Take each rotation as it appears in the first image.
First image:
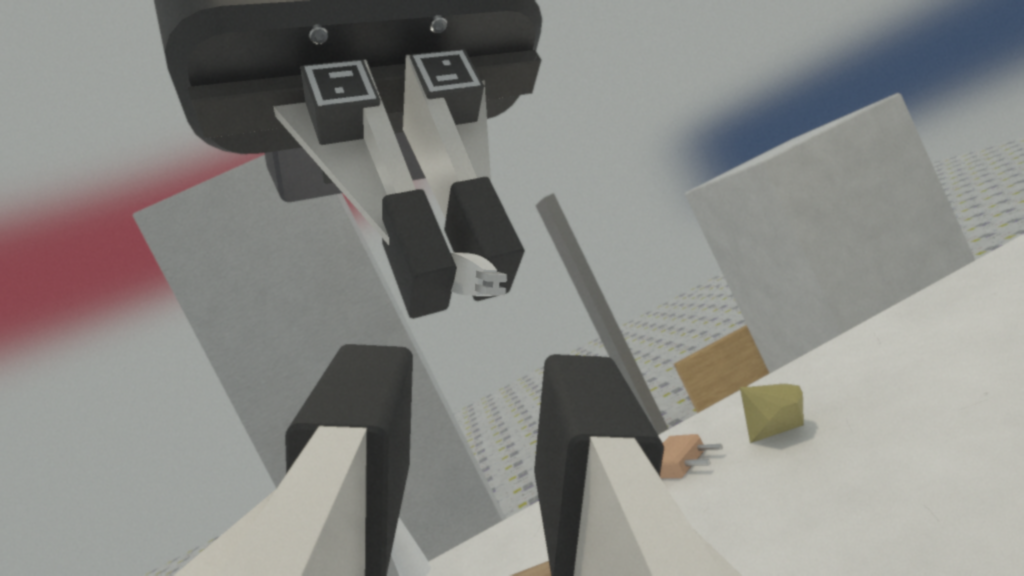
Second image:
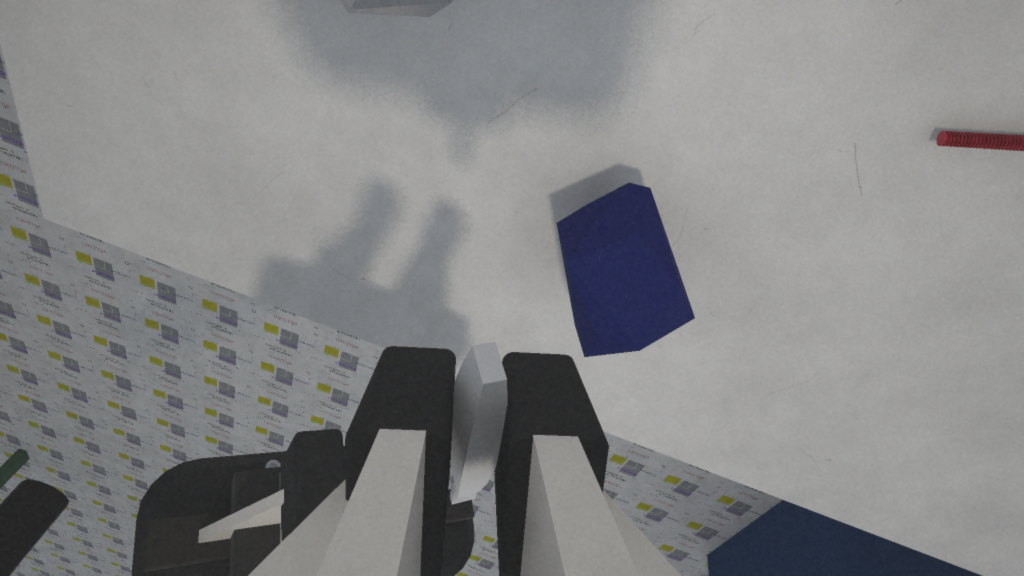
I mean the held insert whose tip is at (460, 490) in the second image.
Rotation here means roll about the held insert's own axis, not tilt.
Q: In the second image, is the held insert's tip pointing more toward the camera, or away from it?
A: Away
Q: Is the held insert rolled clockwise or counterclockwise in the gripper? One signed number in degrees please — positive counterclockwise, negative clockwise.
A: -16
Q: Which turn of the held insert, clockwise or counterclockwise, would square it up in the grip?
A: Counterclockwise
